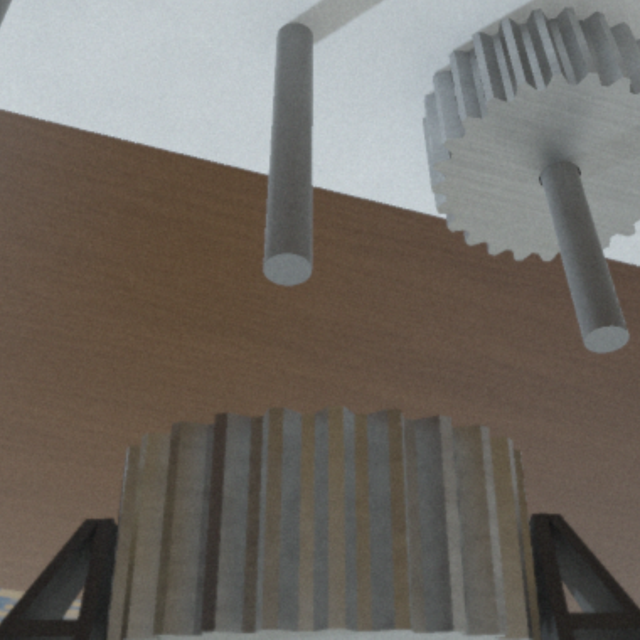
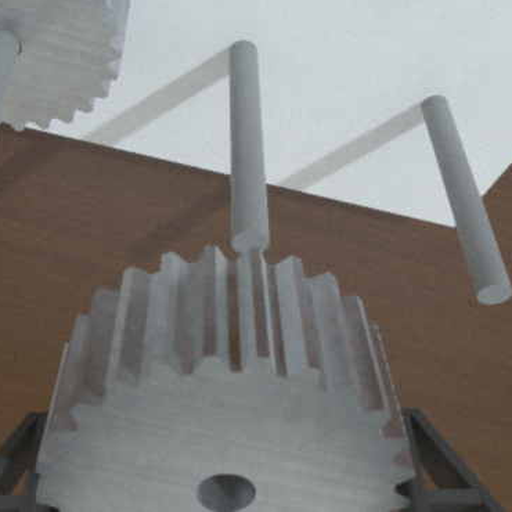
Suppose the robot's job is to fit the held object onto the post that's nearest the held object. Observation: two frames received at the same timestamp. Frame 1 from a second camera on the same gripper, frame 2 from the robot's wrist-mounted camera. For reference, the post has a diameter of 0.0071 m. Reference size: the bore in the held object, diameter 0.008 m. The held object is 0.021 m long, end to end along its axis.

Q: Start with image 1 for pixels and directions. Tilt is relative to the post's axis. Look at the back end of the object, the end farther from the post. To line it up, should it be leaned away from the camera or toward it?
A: Toward it

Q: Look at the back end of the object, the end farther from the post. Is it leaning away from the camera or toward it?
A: Away

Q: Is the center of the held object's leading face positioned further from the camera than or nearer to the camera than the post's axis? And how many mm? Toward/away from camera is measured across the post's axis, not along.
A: 4 mm further

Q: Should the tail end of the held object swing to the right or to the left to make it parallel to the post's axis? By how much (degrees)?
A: 0°
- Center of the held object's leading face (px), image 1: x=323, y=465
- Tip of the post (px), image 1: x=287, y=269
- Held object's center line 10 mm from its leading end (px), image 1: x=323, y=549
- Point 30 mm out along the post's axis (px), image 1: x=281, y=456
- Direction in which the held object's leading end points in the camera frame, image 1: [-0.01, -0.86, 0.52]
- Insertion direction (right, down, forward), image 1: [-0.02, -0.69, 0.72]
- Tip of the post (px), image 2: x=250, y=242
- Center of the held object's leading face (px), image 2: x=224, y=372
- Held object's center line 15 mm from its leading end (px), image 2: x=225, y=455
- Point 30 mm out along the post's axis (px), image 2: x=256, y=393
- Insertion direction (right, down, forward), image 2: [-0.02, -0.69, 0.72]
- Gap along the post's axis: 29 mm
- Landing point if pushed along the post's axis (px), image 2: x=223, y=228
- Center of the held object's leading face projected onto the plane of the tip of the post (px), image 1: x=322, y=289

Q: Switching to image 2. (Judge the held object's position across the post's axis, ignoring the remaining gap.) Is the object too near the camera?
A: Yes

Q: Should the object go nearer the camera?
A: No
